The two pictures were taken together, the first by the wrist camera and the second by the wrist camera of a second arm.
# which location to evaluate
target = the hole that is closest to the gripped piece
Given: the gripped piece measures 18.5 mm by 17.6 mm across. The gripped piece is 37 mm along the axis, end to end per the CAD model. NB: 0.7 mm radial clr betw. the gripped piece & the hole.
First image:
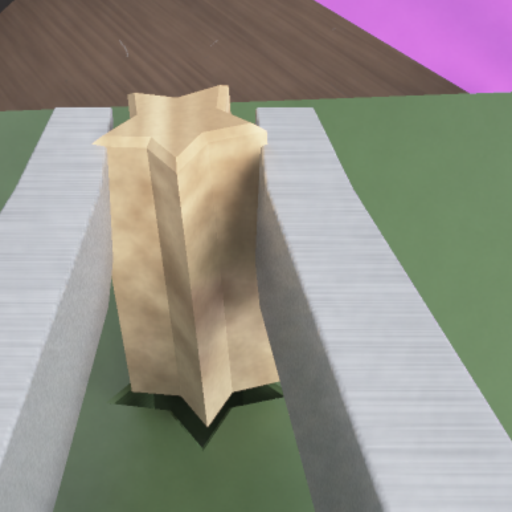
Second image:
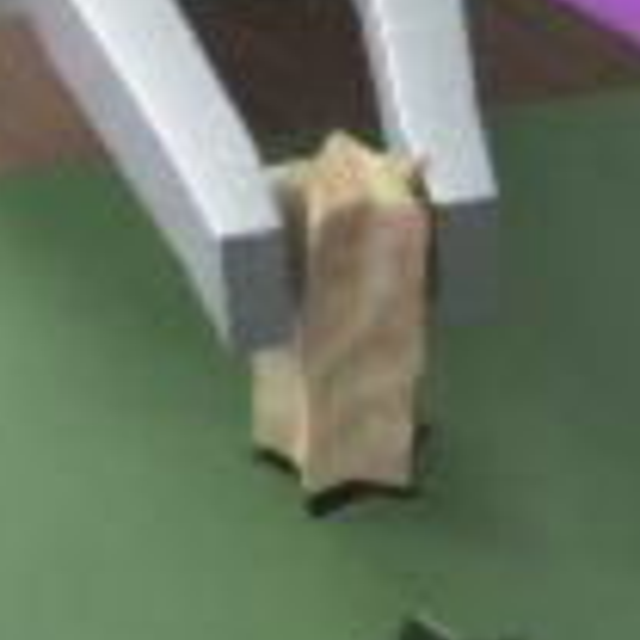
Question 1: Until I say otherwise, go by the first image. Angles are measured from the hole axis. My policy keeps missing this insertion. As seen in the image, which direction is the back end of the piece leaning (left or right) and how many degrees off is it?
Left, 4 degrees

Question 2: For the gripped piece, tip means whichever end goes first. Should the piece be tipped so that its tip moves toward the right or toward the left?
Its tip should move toward the left.

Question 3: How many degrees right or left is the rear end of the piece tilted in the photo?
4° left.

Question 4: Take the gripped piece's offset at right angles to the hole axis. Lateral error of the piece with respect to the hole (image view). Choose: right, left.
Right

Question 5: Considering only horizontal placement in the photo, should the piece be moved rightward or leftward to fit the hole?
It should be moved leftward.

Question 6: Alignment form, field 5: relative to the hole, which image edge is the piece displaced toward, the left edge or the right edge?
Right edge

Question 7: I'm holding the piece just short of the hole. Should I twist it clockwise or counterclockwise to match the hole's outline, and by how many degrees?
Counterclockwise, 2 degrees.

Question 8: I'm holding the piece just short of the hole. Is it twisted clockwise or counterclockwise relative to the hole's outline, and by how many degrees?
Clockwise, 2 degrees.
